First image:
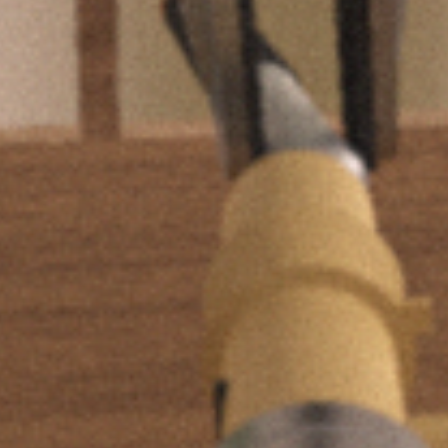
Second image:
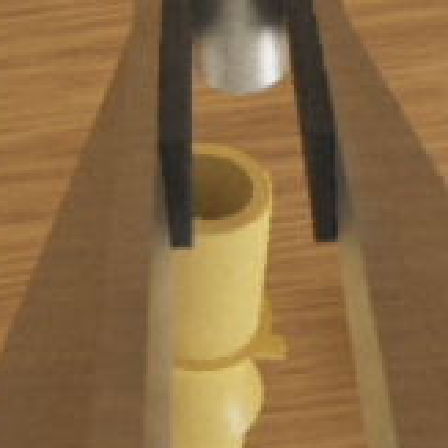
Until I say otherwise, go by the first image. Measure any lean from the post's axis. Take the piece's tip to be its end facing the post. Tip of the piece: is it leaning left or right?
Right.

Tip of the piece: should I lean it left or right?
Left.

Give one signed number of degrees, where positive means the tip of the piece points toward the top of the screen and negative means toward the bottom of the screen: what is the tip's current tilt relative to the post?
6.2

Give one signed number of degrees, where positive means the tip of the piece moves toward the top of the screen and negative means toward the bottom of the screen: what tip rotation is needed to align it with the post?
-6.2

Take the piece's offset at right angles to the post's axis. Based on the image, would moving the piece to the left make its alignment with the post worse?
Yes

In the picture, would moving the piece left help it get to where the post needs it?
No
